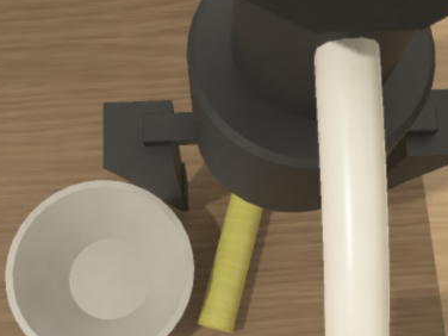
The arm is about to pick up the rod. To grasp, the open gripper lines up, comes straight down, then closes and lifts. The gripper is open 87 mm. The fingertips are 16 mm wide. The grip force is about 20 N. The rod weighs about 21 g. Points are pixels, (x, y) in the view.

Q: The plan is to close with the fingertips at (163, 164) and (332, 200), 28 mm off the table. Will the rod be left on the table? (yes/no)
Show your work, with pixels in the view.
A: Way in: clear.
Between the pads: nothing. They close 10 mm short of it.
Answer: yes
